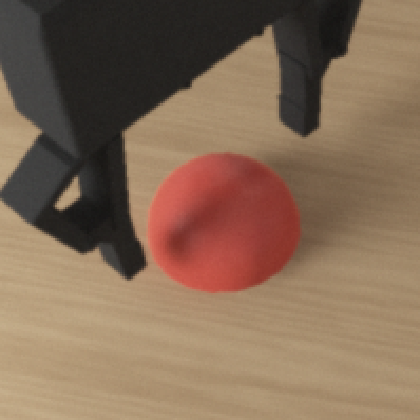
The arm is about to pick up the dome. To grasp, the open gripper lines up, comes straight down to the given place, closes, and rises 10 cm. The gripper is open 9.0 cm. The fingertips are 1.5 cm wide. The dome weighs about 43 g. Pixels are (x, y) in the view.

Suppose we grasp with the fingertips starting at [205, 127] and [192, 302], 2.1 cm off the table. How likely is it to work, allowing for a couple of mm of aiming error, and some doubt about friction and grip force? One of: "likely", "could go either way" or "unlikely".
could go either way
